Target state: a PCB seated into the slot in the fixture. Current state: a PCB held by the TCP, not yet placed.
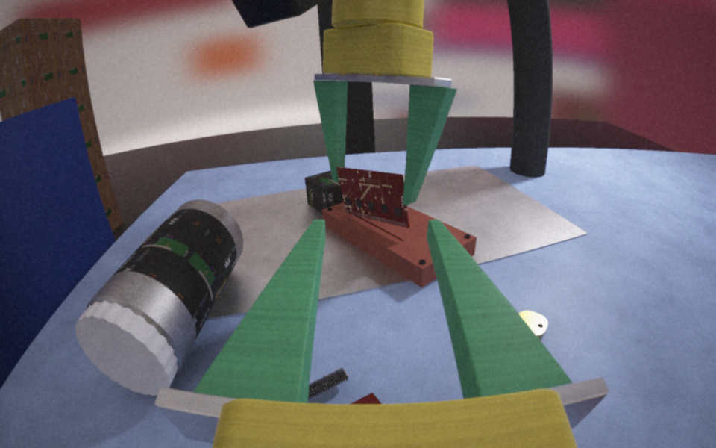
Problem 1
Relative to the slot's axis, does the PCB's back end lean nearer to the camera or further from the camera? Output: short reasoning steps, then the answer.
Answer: Lower end at (375,219)
30 mm back along its center line: (369,186)
If it were straight, that would be at (374,186)
The difference has a component of 0.4 px further from the camera
At about 0.46 px/mm, that's 0.4 / 0.46 = 0.9 mm
Its back end leans asin(0.9 / 30) = 2° that way, so its lower end points nearer to the camera
Answer: Further
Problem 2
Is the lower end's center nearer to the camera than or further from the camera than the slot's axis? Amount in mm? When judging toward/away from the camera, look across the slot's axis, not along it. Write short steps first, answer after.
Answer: Lower end at (375,219), slot at (374,225)
Gap along the axis ≈ 5.7 mm
Pushed straight in, it lands at (375,225)
Its miss has a component of 0.7 px nearer to the camera
Scale that way ≈ 0.55 px/mm
Offset = 0.7 / 0.55 = 1.3 mm
Answer: Nearer, 1.3 mm
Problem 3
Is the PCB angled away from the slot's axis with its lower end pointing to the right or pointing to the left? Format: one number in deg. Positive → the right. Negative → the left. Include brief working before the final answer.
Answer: Lower end at (375,219)
30 mm back along its center line: (369,186)
If it were straight, that would be at (374,186)
The difference has a component of 4.5 px to the left
At about 1.24 px/mm, that's 4.5 / 1.24 = 3.6 mm
Its back end leans asin(3.6 / 30) = 7° that way, so its lower end points to the right
Answer: +7
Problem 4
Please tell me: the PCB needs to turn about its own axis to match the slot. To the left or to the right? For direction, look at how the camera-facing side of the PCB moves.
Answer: Left
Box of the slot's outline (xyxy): [349, 211, 404, 241]
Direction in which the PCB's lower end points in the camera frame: [0.17, 0.89, 0.43]
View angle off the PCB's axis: 65°
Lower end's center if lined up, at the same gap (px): (374,219)
